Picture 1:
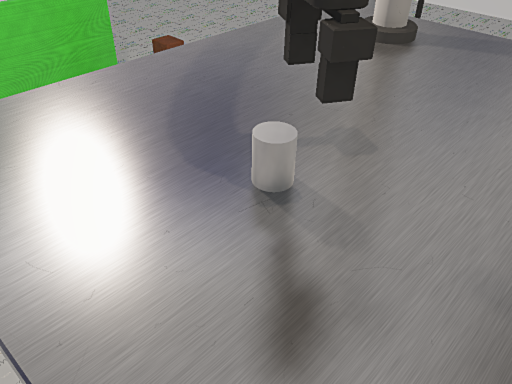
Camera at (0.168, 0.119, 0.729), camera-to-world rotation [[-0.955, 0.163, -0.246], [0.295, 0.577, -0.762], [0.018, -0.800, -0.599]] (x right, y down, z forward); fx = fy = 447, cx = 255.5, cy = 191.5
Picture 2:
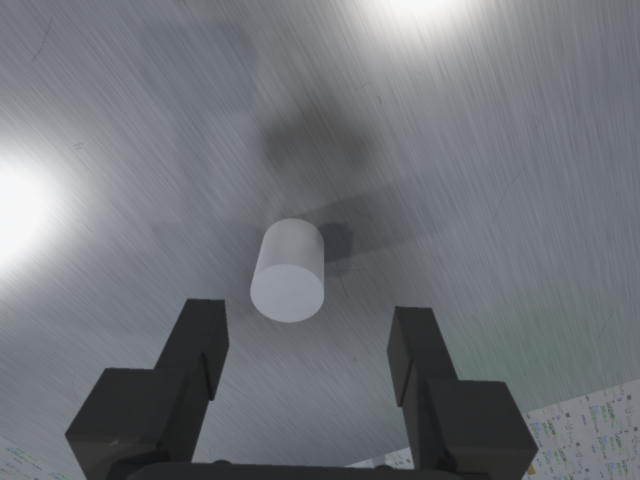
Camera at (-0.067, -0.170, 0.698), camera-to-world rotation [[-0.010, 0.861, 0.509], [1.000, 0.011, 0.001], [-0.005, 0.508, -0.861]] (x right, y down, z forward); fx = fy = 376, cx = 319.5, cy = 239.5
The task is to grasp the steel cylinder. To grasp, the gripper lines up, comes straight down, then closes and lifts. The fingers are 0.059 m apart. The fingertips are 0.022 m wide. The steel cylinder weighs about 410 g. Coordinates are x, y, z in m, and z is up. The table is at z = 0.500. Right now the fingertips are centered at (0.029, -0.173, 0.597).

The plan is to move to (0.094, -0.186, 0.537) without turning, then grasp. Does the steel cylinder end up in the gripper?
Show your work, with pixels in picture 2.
Open fingertips: (241, 333) and (341, 337)
Their height above the table: 0.037 m
Way in: clear.
Between the pads: nothing. They close 0.009 m to the side of it.
Answer: No.

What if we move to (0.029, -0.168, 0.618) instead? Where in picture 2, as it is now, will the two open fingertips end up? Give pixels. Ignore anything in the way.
(229, 369) and (416, 376)

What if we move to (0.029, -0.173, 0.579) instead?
(237, 291) and (383, 296)
